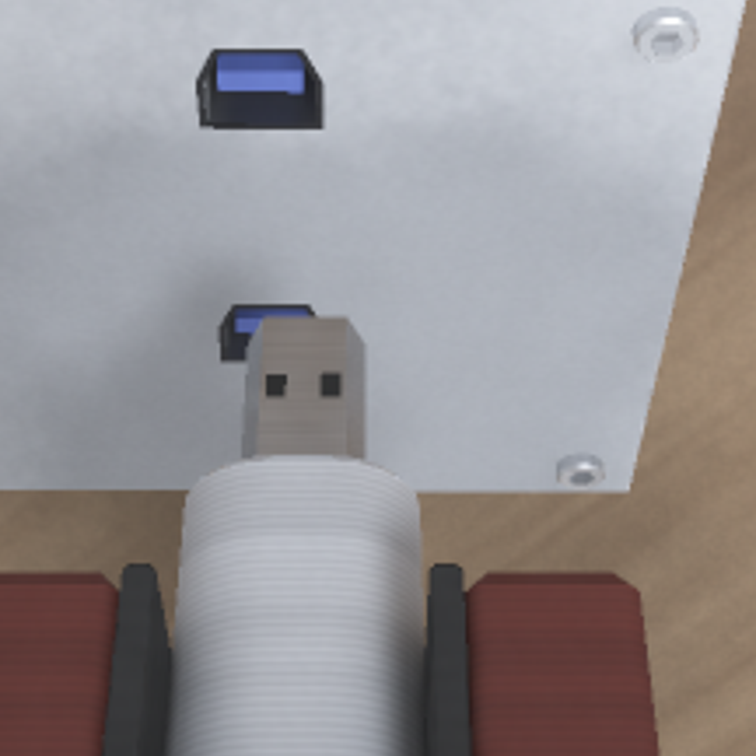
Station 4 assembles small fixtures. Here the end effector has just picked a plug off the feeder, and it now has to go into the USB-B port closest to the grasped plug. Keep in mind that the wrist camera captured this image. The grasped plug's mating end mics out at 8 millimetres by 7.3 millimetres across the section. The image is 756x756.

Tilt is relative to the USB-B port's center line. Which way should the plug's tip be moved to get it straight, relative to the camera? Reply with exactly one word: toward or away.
toward
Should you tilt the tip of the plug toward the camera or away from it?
toward
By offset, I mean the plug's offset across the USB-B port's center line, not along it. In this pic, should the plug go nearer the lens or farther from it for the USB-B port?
Nearer
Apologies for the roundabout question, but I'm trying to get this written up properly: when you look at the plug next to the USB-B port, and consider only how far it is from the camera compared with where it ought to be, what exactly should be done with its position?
Move it closer to the camera
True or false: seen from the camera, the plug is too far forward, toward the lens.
False
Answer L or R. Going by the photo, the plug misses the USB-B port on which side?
R
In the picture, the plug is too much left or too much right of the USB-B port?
Too much right
